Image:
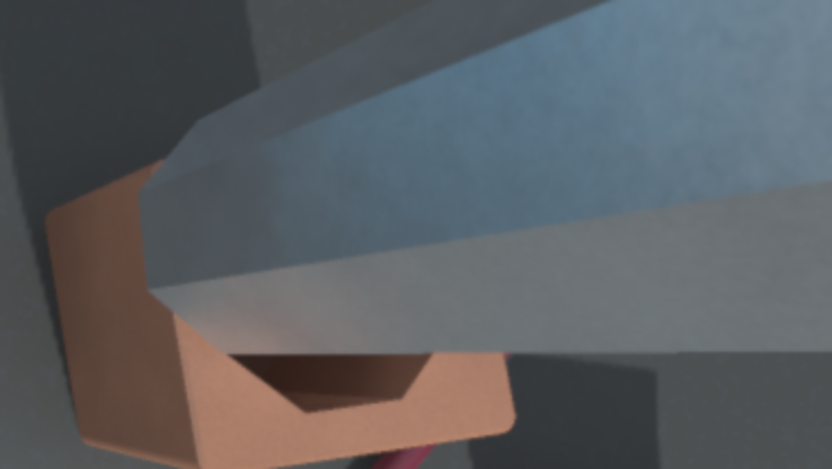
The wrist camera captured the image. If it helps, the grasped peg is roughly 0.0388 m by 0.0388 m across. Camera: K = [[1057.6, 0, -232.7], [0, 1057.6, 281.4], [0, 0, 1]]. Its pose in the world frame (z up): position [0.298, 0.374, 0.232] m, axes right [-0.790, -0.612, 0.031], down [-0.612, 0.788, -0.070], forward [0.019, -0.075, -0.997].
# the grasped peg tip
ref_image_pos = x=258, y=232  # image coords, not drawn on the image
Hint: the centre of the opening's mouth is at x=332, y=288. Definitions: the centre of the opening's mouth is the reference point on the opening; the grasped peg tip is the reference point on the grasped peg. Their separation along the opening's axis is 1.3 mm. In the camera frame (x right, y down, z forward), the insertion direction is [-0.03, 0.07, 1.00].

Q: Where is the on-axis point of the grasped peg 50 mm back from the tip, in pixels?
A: x=468, y=183
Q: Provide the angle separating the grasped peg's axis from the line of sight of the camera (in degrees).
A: 27.4 deg
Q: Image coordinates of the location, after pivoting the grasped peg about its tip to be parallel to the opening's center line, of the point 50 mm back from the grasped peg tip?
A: x=468, y=183
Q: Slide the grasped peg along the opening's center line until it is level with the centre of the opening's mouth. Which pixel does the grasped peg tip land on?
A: x=254, y=233
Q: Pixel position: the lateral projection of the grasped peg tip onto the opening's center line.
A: x=337, y=287
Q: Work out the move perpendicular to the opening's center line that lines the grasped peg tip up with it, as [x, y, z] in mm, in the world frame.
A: [-15.7, -0.7, 0.0]
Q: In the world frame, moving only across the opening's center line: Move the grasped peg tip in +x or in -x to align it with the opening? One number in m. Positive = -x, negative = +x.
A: +0.016
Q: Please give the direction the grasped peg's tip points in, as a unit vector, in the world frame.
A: [0.00, 0.00, -1.00]
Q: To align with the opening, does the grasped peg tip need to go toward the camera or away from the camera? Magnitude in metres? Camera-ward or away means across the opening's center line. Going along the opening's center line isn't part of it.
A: Away, 0.011 m
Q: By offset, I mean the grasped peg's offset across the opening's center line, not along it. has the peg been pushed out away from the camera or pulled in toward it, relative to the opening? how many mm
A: pulled in toward the camera, 11 mm
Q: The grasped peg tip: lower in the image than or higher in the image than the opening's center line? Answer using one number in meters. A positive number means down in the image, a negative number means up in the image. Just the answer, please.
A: -0.011
